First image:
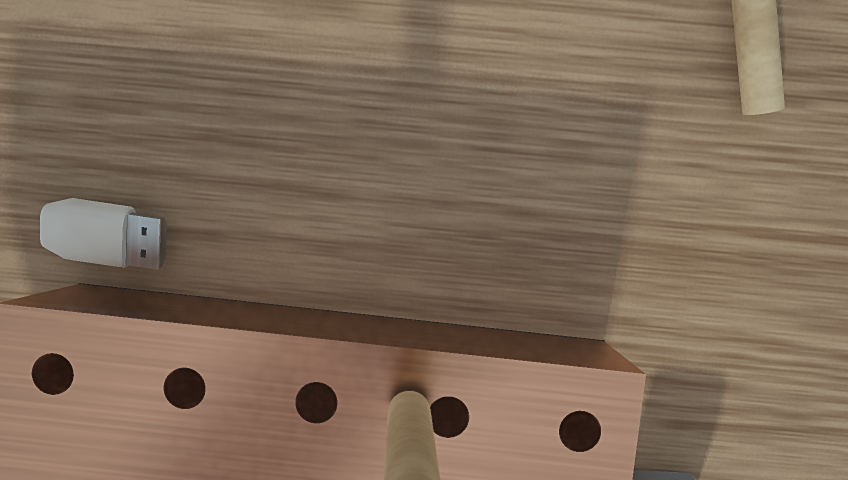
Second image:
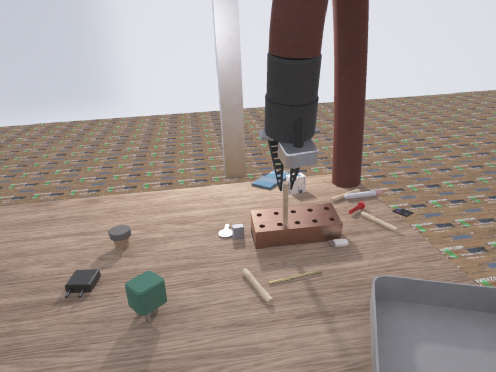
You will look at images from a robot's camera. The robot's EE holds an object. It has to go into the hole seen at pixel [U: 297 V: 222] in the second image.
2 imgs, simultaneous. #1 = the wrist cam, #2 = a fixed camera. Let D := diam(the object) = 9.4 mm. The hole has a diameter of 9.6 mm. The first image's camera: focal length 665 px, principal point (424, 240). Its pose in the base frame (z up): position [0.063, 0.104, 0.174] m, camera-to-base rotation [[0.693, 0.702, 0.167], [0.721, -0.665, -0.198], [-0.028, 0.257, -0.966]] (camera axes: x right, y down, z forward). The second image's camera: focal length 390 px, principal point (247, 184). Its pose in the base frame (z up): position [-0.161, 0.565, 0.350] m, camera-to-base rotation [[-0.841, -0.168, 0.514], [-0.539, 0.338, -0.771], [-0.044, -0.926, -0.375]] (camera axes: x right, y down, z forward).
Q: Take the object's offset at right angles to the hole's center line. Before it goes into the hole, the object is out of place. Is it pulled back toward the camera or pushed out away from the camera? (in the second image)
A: Pulled back

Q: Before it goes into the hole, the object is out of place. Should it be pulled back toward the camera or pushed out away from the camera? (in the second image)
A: Pushed out
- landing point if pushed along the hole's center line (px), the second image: (285, 224)
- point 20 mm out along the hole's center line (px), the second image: (298, 213)
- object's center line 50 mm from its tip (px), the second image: (285, 198)
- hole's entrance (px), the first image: (316, 402)

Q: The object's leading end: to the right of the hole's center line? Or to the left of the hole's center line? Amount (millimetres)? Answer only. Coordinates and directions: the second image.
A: left, 20.1 mm

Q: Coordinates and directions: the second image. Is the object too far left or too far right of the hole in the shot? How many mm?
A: Left, 20.1 mm
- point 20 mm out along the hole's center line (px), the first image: (299, 433)

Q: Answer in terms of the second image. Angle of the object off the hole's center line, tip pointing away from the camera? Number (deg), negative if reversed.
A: 2

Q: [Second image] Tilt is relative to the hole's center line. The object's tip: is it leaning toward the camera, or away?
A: away
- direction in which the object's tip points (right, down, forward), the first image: [-0.03, -0.04, 1.00]
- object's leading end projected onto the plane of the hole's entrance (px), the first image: (409, 406)
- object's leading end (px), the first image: (409, 411)
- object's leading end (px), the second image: (285, 222)

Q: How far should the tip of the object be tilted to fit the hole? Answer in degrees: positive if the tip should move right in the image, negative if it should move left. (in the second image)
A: -2°

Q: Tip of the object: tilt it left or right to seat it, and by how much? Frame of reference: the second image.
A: Left by 2°
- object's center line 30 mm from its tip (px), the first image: (411, 462)

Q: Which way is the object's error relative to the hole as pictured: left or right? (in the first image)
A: Right

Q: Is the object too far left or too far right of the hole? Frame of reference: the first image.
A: right
